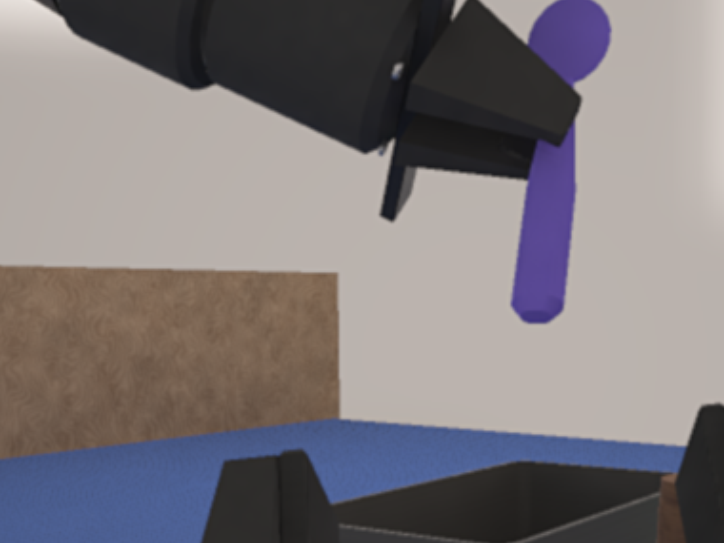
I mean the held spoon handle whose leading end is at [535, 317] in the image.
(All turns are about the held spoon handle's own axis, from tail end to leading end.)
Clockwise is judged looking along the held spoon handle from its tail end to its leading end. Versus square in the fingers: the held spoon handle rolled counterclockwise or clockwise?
clockwise

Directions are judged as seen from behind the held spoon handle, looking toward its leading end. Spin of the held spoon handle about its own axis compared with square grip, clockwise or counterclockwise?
clockwise

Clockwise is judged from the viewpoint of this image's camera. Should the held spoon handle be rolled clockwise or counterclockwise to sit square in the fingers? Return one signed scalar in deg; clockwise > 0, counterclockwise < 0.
22

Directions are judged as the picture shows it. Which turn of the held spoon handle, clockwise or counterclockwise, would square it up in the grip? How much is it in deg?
22 deg clockwise

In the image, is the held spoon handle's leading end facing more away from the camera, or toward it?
toward
